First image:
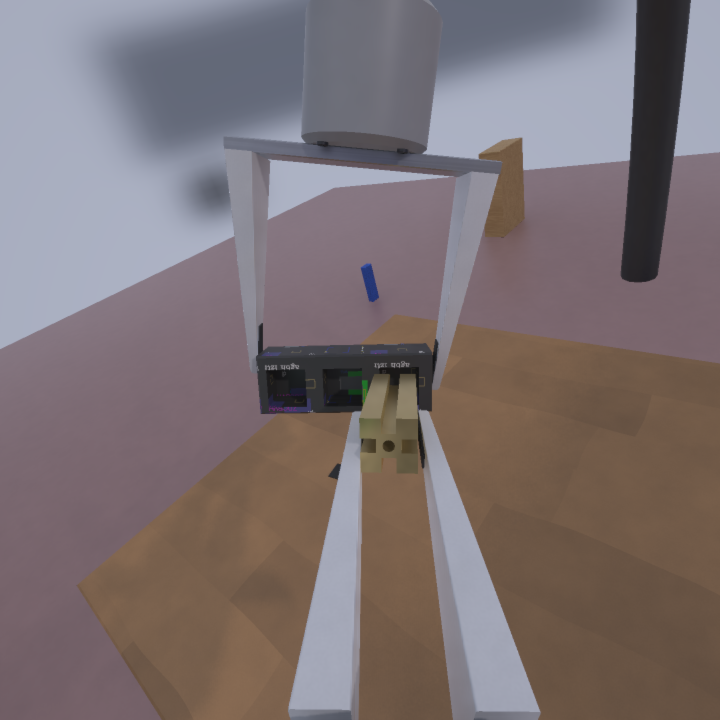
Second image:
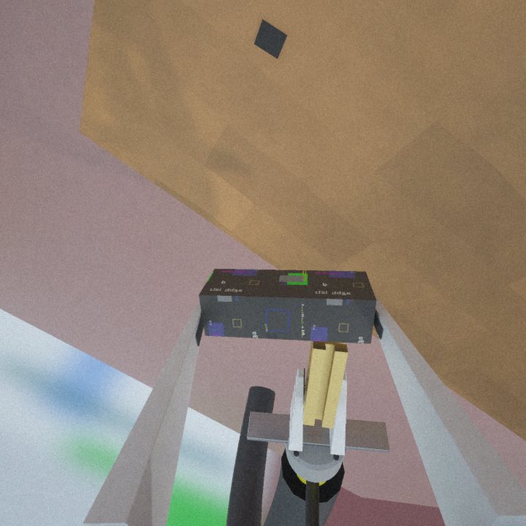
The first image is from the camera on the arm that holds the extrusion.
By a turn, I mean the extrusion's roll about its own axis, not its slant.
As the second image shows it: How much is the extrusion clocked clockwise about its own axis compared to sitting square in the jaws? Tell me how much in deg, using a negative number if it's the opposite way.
0.0
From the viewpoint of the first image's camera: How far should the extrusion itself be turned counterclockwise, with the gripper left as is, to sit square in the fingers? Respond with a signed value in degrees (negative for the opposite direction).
0.0
